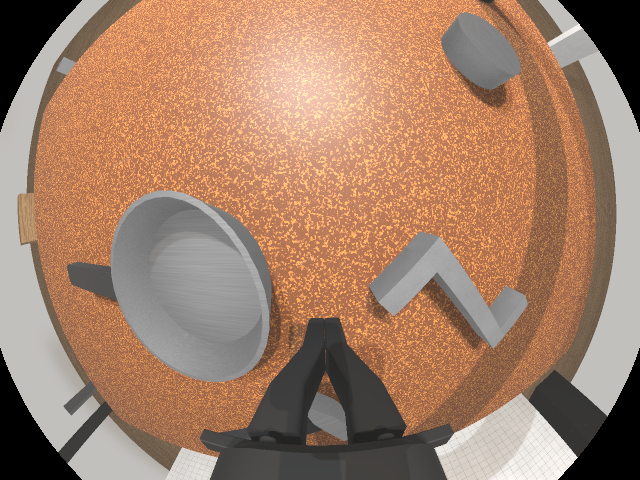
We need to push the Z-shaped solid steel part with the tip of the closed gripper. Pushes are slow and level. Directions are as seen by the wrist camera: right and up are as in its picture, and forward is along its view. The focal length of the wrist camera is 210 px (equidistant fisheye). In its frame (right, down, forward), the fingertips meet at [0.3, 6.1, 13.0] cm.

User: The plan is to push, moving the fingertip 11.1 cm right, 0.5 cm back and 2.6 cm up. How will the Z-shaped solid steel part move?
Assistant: It slides, and turns clockwise by about 20° (seen from above).
